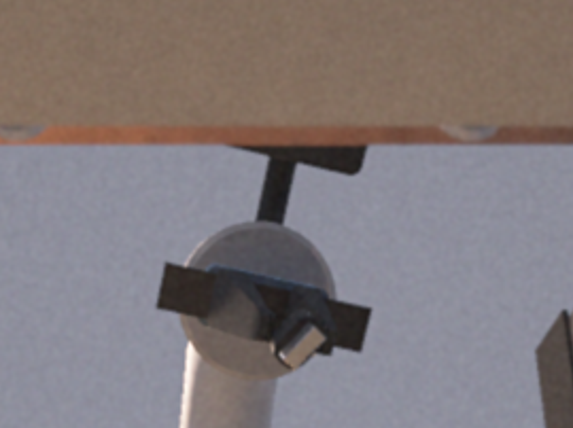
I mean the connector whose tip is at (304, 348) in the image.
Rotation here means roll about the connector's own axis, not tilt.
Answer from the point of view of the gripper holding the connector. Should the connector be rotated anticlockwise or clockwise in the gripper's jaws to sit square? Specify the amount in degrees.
Clockwise, 31 degrees

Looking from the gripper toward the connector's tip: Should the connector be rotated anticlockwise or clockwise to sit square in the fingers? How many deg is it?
Clockwise, 31 degrees

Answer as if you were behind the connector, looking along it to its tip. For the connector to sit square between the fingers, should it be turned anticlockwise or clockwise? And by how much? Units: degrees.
Clockwise, 31 degrees

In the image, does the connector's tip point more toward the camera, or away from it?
Toward

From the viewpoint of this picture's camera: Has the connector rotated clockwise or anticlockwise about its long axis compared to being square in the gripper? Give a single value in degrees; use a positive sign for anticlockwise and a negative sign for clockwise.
-31
